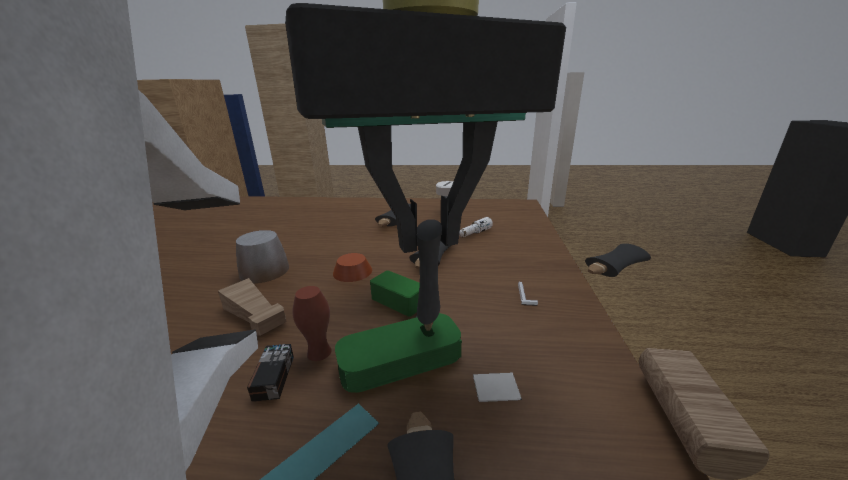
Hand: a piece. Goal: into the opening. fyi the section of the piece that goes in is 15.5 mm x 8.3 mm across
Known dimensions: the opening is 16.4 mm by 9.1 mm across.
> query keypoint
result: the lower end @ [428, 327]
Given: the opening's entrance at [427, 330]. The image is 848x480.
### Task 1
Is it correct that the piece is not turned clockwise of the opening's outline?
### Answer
No
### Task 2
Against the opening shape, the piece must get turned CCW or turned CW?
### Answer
CCW
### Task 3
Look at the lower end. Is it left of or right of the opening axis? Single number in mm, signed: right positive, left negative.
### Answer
1.1
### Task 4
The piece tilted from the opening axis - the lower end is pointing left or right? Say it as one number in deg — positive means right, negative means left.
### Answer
-1
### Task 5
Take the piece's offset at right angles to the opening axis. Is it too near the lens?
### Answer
Yes
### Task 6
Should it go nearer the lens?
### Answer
No
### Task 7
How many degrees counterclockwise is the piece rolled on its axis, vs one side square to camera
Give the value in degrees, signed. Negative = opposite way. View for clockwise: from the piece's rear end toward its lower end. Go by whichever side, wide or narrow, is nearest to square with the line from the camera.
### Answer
-6
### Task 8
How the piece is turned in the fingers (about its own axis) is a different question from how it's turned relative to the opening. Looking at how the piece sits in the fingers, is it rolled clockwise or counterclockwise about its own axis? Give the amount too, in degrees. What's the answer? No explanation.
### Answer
28° clockwise
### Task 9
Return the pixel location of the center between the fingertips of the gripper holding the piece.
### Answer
[429, 245]
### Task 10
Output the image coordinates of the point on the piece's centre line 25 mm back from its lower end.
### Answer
[428, 301]
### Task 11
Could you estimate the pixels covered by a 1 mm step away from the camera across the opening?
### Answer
0.8
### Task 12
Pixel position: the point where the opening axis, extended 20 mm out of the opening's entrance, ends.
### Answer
[426, 310]
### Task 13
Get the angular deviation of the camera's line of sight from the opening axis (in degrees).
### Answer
51
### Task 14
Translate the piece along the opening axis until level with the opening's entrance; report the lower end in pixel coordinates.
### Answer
[428, 332]
